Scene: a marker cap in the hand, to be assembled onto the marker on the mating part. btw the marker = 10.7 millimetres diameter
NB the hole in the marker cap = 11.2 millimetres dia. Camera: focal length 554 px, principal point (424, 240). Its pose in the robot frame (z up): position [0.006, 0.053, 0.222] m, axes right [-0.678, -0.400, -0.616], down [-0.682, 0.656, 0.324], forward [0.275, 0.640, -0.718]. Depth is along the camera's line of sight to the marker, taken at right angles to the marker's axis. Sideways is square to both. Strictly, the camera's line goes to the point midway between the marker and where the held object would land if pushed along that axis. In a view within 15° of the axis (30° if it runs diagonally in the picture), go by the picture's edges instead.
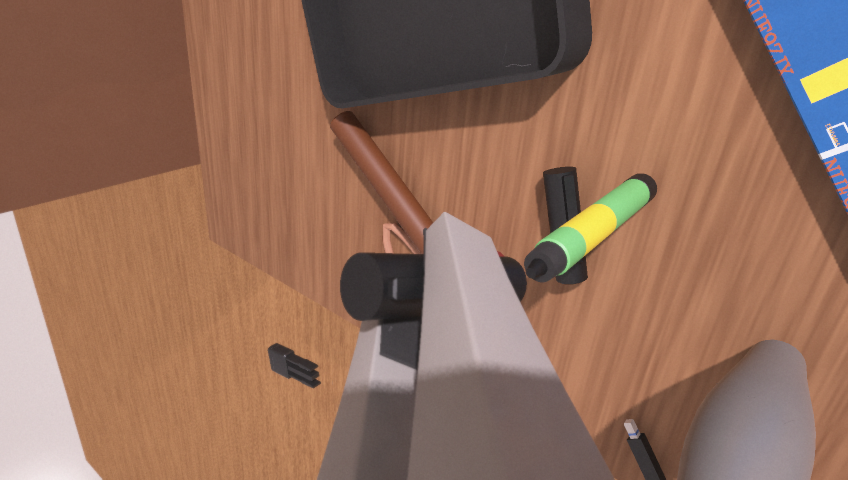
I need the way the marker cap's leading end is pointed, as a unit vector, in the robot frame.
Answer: [-0.30, 0.20, -0.93]
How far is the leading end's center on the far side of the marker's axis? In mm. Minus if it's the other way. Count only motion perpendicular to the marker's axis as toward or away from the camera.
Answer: 0
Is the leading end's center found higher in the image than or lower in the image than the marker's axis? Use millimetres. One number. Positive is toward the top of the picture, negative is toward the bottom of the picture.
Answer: 2
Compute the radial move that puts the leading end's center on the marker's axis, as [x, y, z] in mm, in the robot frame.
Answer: [-2.1, 0.2, 0.0]
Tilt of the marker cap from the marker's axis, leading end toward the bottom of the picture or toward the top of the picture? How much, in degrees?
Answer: 19.6 degrees down
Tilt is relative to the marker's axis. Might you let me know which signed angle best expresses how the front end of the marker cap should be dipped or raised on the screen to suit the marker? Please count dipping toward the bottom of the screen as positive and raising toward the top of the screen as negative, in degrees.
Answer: -19.6°
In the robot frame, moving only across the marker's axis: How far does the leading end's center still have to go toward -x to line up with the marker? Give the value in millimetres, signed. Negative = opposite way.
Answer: 2
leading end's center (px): (505, 282)
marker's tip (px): (530, 273)
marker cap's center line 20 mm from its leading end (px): (456, 283)
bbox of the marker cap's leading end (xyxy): [484, 256, 527, 308]
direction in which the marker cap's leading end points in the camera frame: [0.70, 0.04, 0.71]
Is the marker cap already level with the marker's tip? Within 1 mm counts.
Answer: no
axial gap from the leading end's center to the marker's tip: 11 mm
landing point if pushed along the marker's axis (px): (525, 267)
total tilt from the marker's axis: 21.4 degrees
